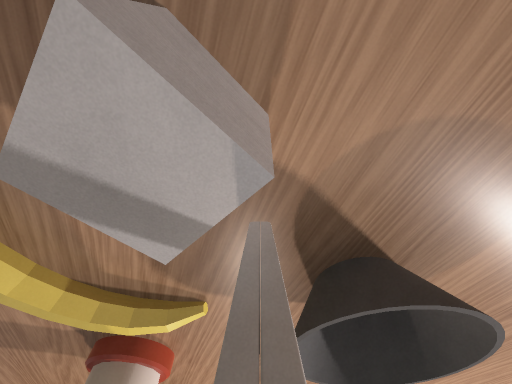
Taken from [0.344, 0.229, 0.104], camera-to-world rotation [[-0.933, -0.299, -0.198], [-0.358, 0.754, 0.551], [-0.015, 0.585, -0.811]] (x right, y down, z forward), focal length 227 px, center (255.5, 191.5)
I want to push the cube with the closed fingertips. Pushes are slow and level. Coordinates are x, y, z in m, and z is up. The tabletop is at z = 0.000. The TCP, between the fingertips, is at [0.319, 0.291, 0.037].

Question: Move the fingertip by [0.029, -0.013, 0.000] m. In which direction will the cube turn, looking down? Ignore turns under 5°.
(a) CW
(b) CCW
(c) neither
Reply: c

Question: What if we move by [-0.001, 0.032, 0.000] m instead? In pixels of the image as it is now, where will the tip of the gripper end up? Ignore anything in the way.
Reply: [238, 272]

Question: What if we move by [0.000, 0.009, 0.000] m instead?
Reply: [252, 241]
